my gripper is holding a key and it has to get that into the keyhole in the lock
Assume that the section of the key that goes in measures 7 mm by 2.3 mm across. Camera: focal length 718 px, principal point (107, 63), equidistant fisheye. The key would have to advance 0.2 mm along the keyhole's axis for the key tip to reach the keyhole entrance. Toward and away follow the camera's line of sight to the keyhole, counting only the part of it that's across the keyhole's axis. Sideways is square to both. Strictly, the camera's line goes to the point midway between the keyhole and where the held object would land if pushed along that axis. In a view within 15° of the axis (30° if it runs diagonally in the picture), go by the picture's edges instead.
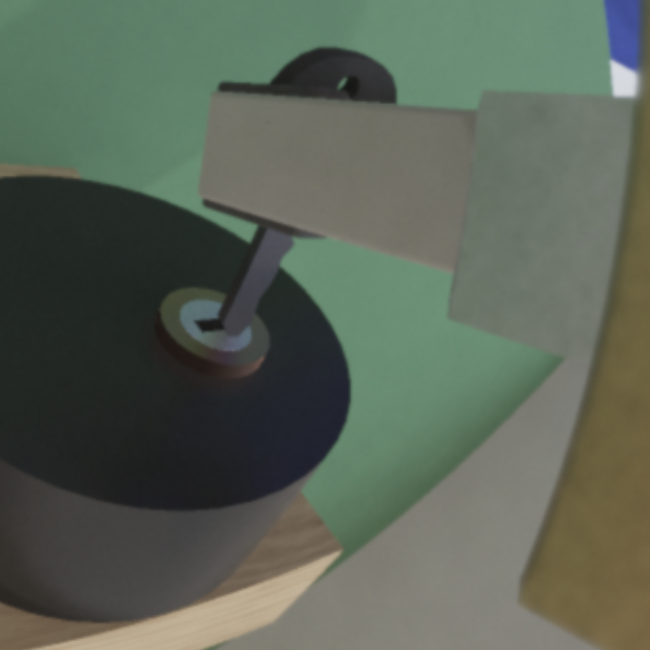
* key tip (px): (230, 331)
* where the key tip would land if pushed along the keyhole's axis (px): (230, 332)
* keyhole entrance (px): (216, 324)
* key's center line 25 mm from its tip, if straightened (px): (290, 210)
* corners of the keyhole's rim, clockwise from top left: (193, 320), (229, 316), (238, 328), (201, 332)
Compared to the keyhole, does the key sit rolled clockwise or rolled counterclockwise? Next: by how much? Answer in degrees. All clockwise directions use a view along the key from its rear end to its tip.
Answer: 4 degrees clockwise
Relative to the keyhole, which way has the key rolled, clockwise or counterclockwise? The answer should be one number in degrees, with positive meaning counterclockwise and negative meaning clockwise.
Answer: -4
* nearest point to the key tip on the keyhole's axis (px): (216, 323)
